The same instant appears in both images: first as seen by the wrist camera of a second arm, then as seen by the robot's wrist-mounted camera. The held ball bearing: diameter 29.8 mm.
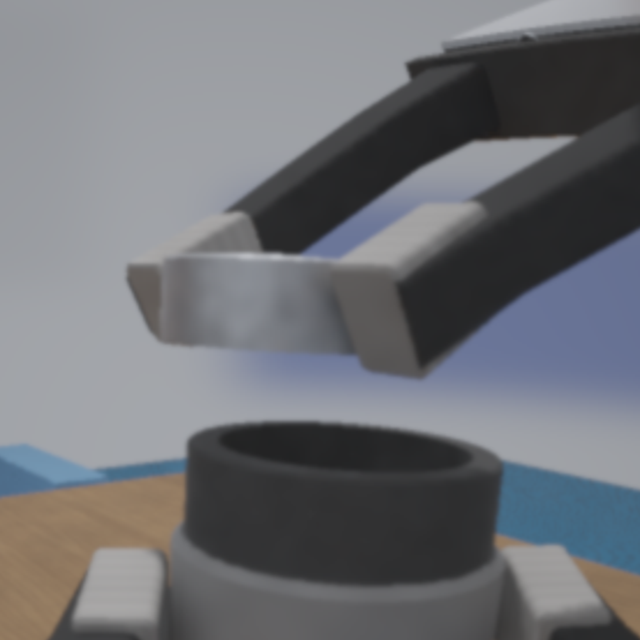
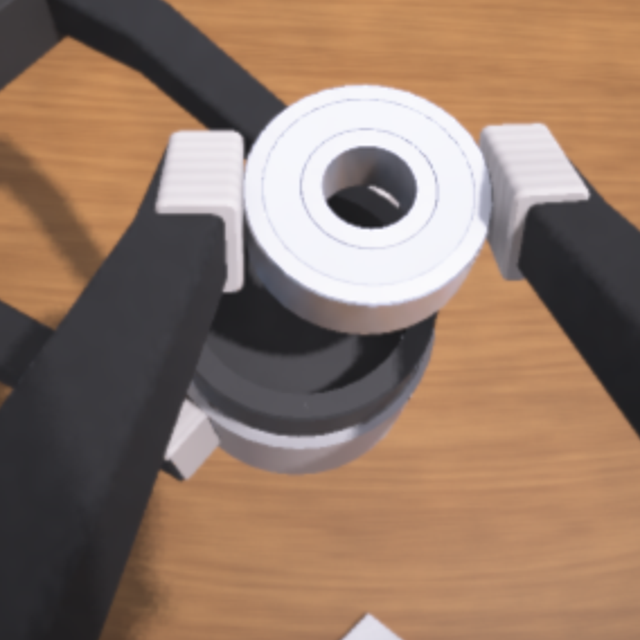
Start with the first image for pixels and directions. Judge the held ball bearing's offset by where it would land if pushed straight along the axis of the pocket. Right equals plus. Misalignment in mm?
-8 mm
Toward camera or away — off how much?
3 mm away from the camera.
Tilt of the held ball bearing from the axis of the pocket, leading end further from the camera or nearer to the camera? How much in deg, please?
0 degrees
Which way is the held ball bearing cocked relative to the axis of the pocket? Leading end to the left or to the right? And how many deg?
0 degrees
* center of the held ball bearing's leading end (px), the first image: (284, 344)
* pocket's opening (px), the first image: (346, 445)
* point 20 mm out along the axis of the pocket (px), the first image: (356, 275)
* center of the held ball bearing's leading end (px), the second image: (362, 223)
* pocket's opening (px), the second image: (302, 287)
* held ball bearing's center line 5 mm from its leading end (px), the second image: (365, 205)
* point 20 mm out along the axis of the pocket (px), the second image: (307, 222)
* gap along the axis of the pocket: 11 mm
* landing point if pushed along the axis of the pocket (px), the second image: (354, 259)
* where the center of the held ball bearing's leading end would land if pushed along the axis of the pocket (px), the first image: (279, 437)
